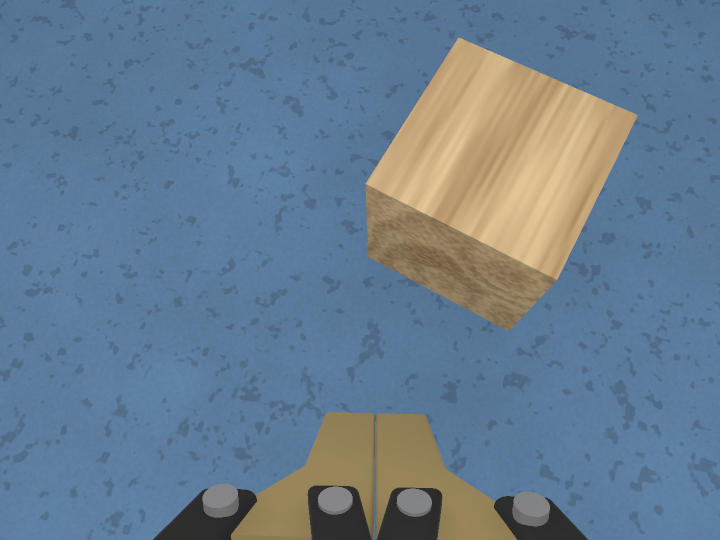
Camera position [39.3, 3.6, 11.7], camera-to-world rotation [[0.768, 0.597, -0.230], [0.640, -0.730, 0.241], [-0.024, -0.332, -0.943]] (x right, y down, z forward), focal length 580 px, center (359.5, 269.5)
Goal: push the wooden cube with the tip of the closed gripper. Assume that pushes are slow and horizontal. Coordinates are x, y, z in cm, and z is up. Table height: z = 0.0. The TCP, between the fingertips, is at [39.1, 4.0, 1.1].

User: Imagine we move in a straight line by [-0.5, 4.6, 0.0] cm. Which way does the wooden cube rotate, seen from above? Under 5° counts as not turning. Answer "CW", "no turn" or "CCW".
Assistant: CCW
